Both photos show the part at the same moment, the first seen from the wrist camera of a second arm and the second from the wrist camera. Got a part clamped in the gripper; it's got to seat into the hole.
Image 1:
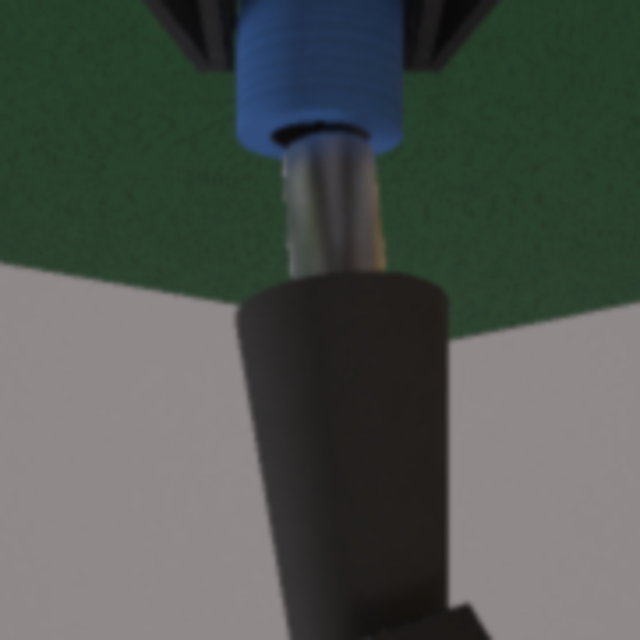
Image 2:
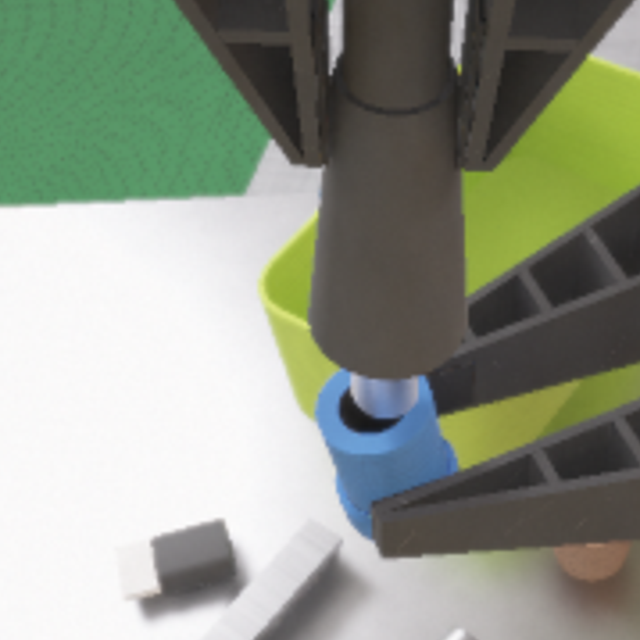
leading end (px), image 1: (328, 154)
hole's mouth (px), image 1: (320, 137)
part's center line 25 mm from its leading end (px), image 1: (345, 360)
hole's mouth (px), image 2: (372, 404)
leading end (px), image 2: (385, 393)
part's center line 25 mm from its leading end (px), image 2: (388, 290)
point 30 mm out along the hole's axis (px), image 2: (332, 285)
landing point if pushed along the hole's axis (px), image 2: (388, 402)
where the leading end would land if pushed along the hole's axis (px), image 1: (328, 130)
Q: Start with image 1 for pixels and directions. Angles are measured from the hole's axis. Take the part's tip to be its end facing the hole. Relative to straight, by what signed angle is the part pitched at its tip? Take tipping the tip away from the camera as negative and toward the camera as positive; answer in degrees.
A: -11°
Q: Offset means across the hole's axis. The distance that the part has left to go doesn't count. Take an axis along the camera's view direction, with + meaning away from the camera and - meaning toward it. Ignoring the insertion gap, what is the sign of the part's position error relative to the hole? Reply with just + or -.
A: -
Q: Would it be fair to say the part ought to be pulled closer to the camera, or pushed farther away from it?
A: pushed
